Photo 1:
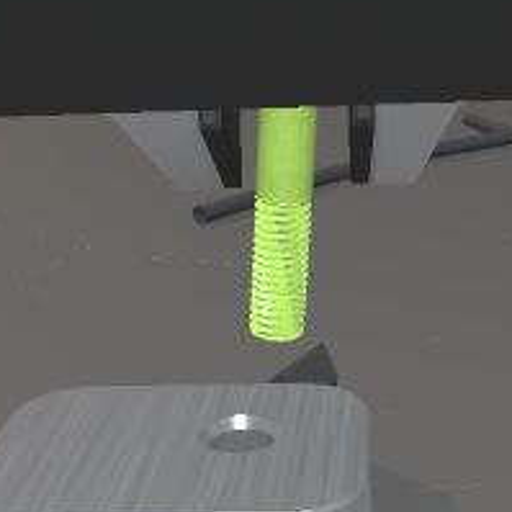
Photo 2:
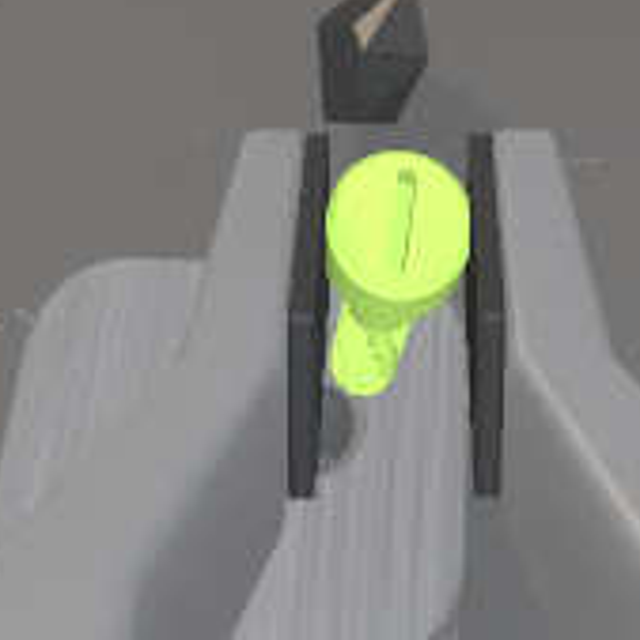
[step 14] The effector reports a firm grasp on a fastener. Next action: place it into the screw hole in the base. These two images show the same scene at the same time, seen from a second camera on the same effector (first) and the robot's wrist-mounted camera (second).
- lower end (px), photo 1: (276, 331)
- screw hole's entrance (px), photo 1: (240, 433)
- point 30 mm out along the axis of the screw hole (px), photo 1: (221, 168)
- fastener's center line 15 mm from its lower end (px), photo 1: (283, 198)
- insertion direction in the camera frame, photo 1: [0.03, 0.91, 0.41]
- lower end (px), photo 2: (363, 362)
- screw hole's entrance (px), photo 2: (314, 420)
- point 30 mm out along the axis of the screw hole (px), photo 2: (303, 266)
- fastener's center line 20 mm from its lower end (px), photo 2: (386, 275)
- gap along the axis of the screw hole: 12.1 mm
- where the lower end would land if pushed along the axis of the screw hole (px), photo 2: (364, 418)
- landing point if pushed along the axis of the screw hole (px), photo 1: (282, 431)

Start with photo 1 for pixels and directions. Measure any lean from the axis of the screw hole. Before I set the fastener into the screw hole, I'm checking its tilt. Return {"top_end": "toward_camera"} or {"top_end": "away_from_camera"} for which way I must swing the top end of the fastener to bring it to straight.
{"top_end": "away_from_camera"}

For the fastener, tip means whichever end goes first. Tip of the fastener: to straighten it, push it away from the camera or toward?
Toward

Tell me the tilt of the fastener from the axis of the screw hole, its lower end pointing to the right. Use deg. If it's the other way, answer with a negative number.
-6

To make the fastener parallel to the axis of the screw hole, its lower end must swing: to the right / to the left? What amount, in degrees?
6° right
